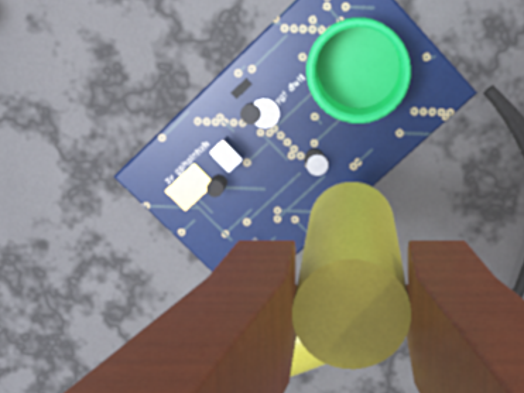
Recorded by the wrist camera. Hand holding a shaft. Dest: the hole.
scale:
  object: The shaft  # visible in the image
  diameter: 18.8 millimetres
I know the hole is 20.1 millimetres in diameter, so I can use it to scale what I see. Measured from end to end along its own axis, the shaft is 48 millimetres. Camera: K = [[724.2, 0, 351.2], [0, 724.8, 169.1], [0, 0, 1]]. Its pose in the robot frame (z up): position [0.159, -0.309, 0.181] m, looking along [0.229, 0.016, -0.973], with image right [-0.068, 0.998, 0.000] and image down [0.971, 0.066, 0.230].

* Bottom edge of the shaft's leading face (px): (351, 262)
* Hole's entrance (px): (358, 72)
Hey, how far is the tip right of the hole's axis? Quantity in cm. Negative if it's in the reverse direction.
-0.16
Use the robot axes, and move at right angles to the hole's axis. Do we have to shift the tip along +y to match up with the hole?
No
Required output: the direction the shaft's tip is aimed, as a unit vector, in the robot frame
[0.00, 0.00, -1.00]
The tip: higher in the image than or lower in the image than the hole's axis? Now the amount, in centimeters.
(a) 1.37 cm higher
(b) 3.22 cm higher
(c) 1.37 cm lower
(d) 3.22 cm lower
d
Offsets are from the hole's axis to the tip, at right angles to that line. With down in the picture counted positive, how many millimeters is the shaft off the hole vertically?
32.2 mm
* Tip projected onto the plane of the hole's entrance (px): (351, 207)
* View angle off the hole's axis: 6°
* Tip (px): (351, 222)
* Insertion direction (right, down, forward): [0.00, -0.23, 0.97]
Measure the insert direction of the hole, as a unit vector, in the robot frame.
[0.00, 0.00, -1.00]
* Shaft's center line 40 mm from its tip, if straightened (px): (351, 294)
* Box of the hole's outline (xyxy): [314, 27, 402, 115]
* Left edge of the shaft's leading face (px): (309, 222)
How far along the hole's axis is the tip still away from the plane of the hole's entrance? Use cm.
Can't tell exactly from nearly end-on: about 0.60 to 2.40 cm. A look from the side would help.
